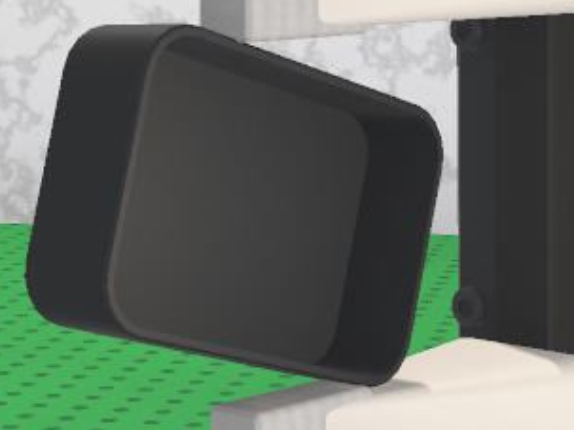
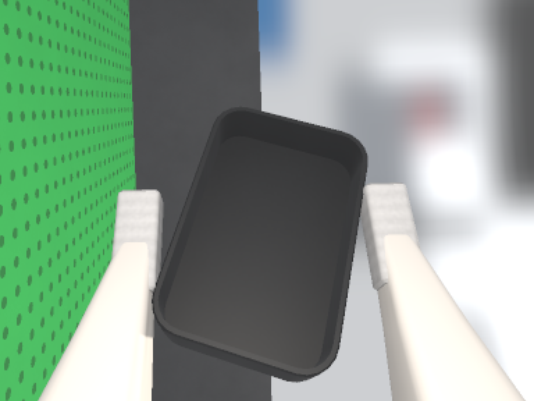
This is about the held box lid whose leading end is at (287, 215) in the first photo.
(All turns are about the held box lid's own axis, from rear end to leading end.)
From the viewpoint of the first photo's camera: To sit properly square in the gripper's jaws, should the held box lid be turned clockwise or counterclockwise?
Counterclockwise
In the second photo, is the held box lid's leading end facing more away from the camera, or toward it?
Toward
